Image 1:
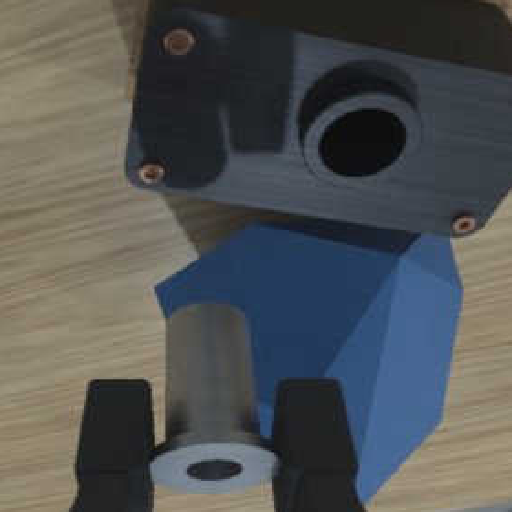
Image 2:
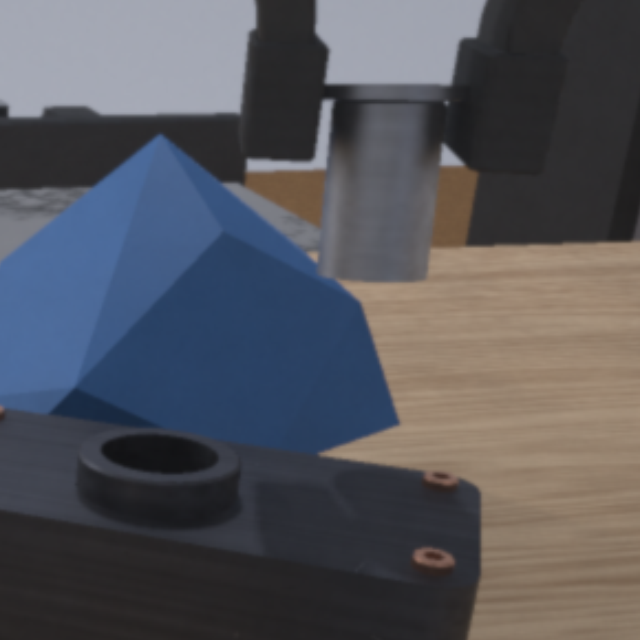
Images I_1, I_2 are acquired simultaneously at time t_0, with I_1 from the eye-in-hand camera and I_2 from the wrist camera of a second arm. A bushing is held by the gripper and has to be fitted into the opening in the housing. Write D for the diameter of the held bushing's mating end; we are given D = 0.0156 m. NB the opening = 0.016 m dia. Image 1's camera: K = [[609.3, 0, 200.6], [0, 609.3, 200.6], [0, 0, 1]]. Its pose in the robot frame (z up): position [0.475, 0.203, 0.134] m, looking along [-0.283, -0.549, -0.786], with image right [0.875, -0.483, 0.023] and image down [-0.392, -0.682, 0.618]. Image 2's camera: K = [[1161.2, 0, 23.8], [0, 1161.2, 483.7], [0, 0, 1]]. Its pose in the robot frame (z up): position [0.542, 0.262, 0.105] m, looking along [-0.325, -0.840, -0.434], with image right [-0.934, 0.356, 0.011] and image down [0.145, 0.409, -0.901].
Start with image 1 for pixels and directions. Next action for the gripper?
Tilt the bushing's back end 3.7 degrees nearer to the camera, pivoting on its tip. Shift the bushing 33.1 mm to the right and 20.6 mm nearer to the camera. Then slide it straight in.
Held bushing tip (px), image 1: [206, 325]
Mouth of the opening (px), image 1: [362, 144]
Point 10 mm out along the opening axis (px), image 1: [373, 179]
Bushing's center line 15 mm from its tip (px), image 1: [210, 401]
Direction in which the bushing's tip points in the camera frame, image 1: [-0.04, -0.72, 0.69]
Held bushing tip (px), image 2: [371, 275]
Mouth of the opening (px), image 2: [159, 453]
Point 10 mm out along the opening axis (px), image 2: [165, 381]
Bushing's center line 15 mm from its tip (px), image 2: [382, 169]
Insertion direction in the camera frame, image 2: [-0.04, 0.93, 0.36]
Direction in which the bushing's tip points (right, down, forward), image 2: [-0.01, 0.95, 0.30]
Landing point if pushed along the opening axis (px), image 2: [350, 411]
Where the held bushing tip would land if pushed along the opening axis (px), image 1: [205, 244]

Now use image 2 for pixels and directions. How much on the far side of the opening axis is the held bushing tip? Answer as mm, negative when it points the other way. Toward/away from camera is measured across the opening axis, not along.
28.9

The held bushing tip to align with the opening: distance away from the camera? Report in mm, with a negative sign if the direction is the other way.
-28.9

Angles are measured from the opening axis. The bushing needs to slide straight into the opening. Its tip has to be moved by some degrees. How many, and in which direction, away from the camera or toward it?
3.2 degrees, away from the camera.

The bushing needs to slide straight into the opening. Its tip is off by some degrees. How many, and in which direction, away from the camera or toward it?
3.2 degrees, toward the camera.
